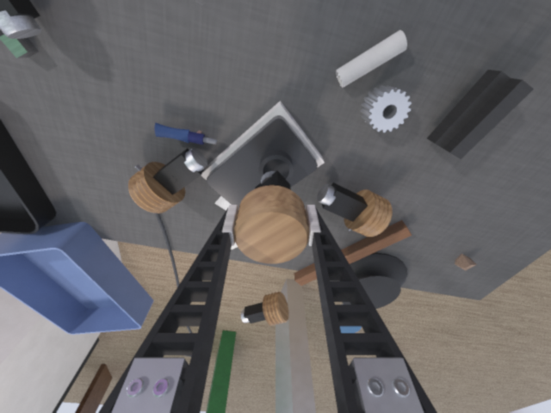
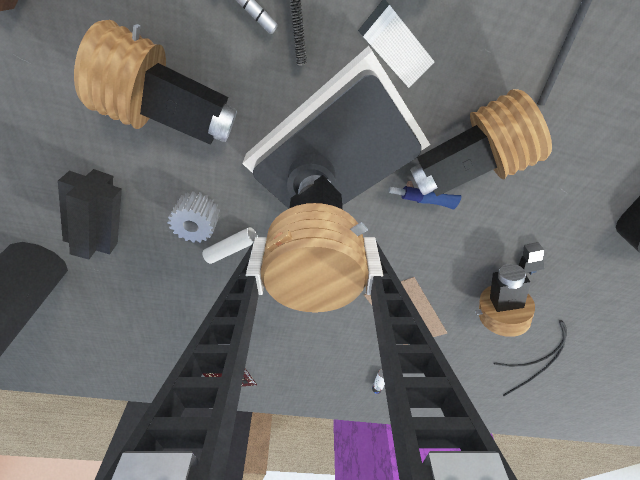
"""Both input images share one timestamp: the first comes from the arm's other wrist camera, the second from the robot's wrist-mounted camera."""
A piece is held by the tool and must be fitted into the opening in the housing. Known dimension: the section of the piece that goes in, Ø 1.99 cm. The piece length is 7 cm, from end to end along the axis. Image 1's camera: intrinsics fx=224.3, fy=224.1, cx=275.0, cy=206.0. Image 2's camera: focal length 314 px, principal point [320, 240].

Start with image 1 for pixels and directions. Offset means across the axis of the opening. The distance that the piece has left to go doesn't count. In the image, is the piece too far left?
Yes
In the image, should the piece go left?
No
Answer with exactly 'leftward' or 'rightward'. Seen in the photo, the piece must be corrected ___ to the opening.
rightward
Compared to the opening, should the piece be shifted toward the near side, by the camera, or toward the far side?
Toward the near side, 4.2 mm.
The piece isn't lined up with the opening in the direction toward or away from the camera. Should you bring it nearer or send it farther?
Nearer
